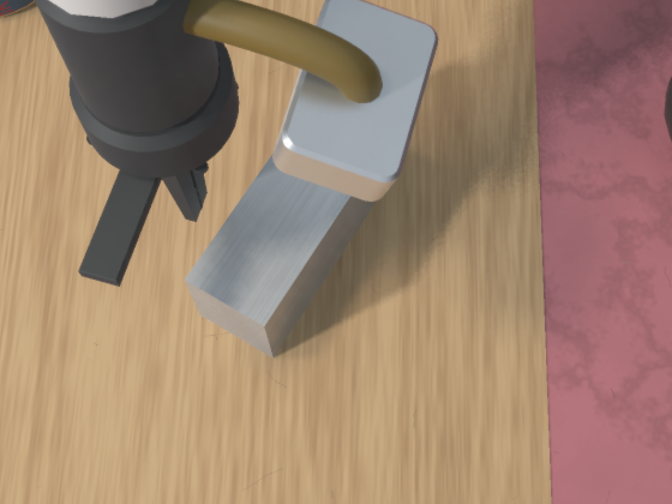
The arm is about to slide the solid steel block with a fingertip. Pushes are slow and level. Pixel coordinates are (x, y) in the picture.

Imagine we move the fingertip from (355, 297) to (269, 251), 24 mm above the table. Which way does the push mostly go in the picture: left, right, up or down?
left

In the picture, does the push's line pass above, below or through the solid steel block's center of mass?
Below it

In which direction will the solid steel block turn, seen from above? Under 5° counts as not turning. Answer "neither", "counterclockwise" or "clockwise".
clockwise
